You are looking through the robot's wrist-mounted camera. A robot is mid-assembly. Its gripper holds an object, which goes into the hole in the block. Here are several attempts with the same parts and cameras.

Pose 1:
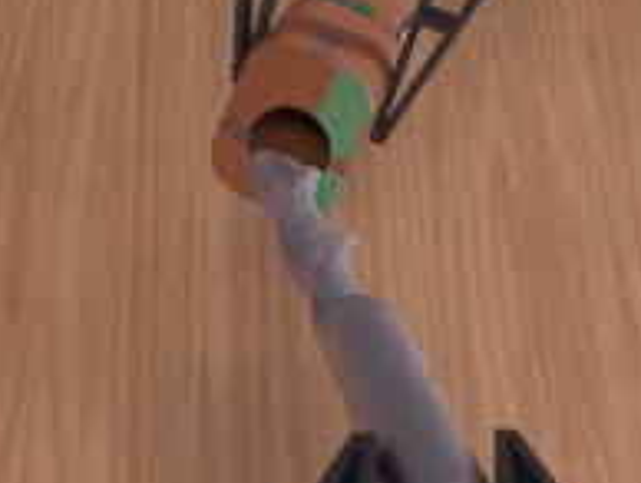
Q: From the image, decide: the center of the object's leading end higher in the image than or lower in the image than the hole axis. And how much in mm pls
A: Lower, 1.6 mm
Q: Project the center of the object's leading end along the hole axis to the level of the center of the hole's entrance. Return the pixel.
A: (288, 155)

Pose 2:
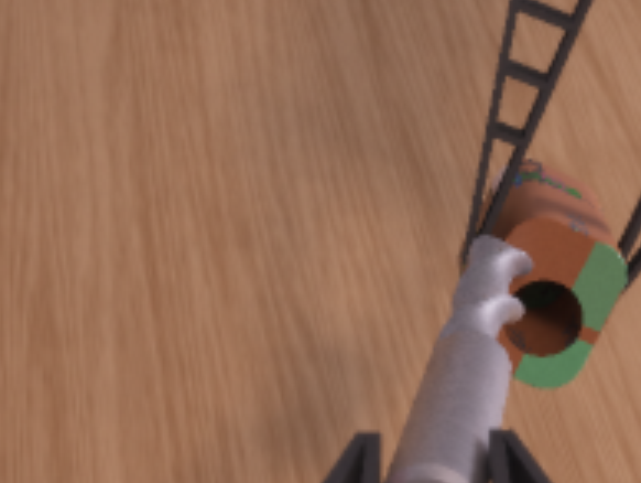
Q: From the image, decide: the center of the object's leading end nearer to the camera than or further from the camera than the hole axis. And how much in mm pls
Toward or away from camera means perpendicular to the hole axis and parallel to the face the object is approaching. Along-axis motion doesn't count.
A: Nearer, 13.6 mm
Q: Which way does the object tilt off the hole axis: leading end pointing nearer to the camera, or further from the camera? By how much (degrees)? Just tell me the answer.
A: Further, 3 degrees
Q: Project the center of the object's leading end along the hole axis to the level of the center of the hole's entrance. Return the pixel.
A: (501, 252)

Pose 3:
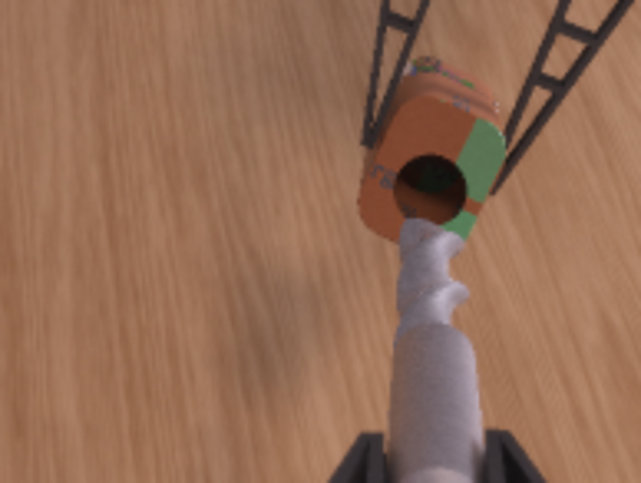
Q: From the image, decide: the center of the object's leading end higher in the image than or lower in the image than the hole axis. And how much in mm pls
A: 0.0 mm
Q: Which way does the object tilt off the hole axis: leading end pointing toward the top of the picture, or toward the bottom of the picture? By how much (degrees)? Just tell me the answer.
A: 0 degrees
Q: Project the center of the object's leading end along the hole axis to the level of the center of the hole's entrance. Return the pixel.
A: (430, 190)
